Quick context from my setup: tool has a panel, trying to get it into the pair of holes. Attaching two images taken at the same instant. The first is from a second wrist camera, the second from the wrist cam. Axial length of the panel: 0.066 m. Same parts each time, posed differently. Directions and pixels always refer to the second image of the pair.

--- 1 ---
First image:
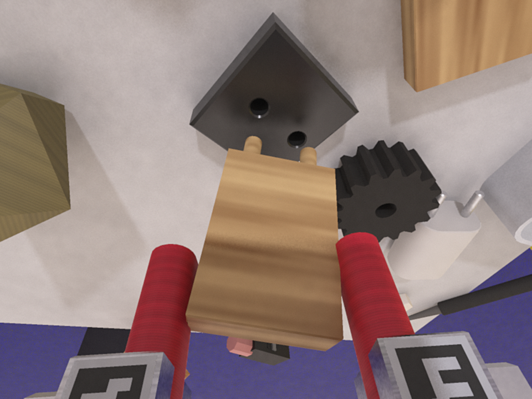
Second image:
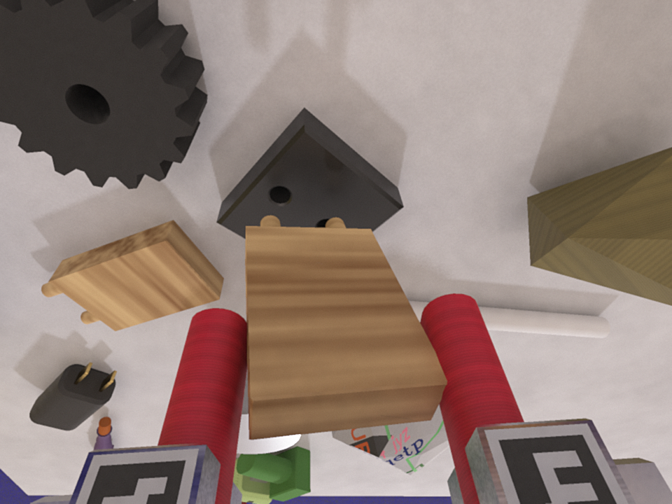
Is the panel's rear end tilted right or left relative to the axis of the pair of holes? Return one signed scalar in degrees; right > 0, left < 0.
8
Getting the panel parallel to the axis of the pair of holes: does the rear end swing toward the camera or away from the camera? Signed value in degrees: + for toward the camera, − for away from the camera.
-8
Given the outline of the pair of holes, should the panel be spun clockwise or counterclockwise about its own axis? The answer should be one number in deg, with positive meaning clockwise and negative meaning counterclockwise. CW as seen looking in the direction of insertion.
34
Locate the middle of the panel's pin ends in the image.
(302, 223)
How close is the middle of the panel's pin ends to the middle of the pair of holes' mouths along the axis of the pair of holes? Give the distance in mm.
10.3 mm

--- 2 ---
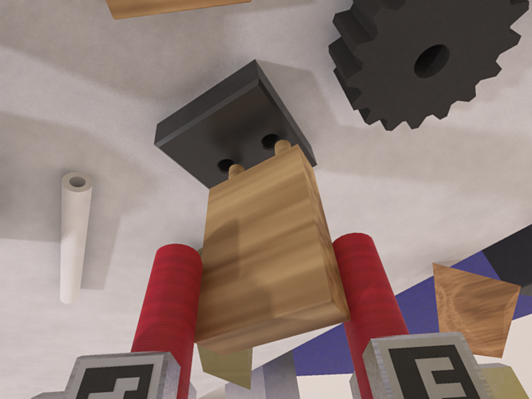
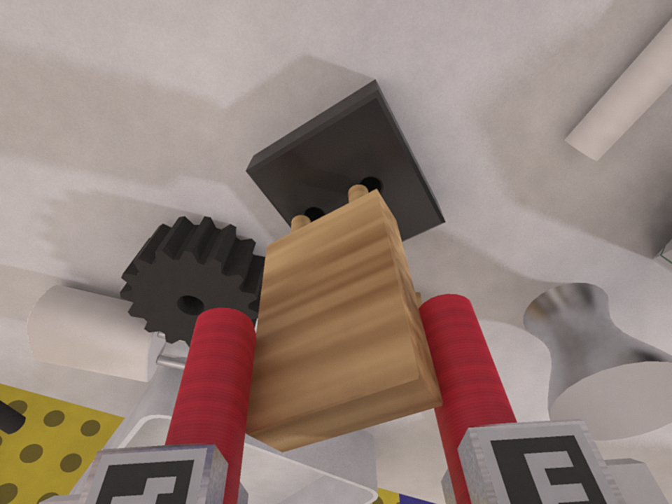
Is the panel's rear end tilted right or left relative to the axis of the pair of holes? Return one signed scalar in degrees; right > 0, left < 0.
5
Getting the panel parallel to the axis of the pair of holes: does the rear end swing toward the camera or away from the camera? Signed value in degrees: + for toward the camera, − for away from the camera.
6
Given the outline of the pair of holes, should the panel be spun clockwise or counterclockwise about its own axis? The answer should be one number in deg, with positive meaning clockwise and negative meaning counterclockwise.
-1
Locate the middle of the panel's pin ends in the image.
(328, 207)
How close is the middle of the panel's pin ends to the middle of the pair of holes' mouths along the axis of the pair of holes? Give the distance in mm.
2.5 mm

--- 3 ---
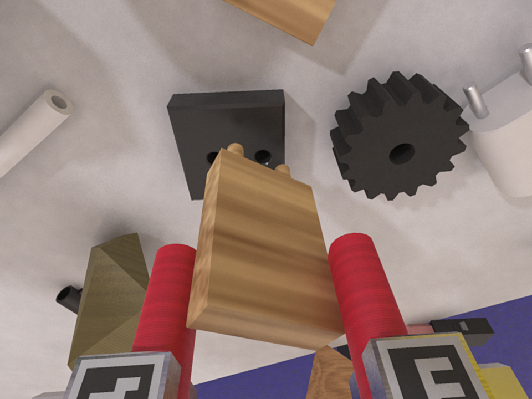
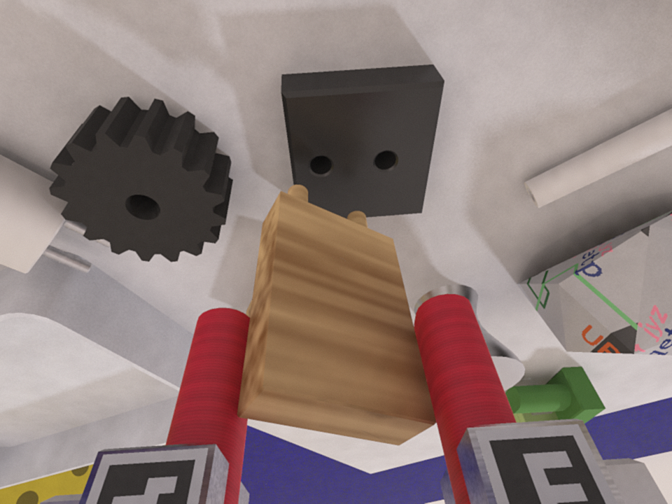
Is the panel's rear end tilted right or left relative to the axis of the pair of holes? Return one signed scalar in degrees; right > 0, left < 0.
-1
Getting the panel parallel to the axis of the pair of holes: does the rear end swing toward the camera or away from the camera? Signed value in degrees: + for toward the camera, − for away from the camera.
-3
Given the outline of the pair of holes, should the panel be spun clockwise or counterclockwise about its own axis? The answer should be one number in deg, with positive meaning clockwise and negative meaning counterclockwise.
-32
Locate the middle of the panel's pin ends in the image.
(328, 205)
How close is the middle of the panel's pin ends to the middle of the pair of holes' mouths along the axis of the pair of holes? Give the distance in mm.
11.4 mm

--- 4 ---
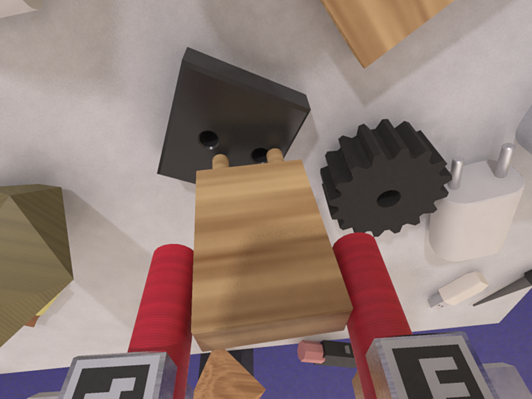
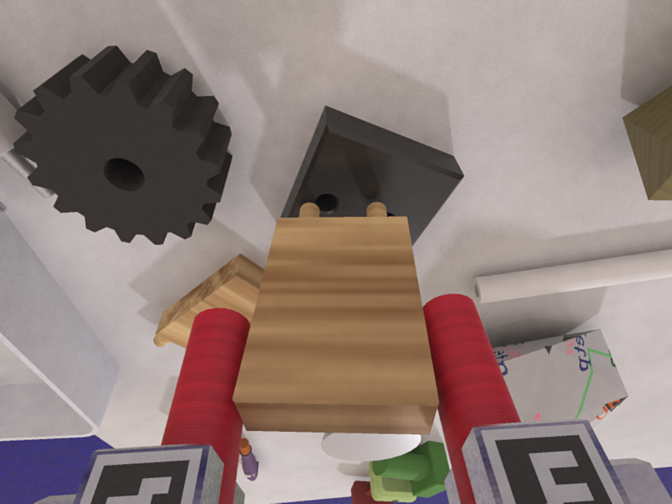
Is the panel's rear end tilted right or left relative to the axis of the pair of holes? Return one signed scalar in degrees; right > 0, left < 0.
-5
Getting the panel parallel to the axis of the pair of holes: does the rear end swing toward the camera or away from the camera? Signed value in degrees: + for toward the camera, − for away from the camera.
-3
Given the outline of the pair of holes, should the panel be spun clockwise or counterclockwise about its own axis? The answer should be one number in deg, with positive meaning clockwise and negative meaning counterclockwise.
25
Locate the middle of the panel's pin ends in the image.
(343, 209)
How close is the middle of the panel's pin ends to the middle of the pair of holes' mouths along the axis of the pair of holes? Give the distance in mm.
1.6 mm

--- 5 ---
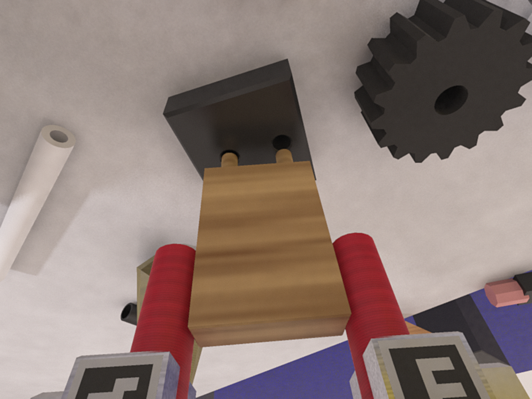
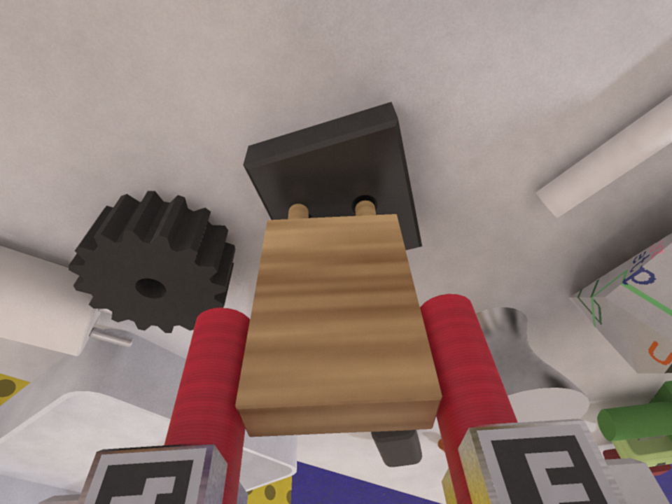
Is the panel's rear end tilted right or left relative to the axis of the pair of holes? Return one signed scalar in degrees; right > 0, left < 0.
-1
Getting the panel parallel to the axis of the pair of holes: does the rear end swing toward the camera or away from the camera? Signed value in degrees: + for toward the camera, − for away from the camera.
0
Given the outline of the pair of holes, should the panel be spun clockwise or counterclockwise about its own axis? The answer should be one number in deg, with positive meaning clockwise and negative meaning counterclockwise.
-14
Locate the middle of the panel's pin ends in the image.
(331, 209)
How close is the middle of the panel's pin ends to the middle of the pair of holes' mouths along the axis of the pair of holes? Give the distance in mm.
0.5 mm

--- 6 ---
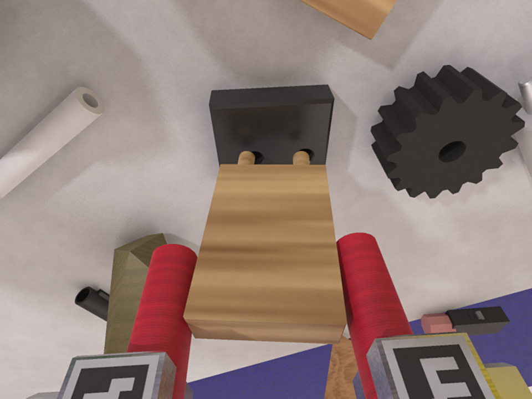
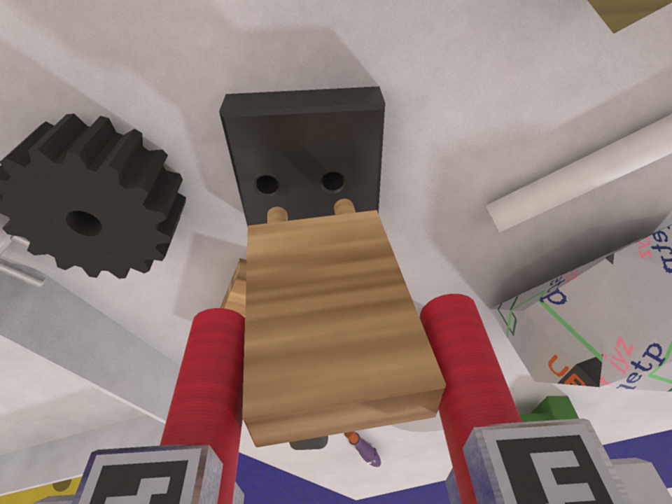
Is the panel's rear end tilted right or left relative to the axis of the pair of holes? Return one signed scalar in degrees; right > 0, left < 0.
6
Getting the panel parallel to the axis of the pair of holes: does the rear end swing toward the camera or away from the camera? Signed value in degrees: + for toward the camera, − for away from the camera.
-2
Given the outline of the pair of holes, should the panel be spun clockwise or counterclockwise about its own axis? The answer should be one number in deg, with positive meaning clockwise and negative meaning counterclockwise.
0
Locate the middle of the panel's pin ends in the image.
(310, 209)
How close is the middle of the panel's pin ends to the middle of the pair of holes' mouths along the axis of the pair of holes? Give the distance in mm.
6.4 mm
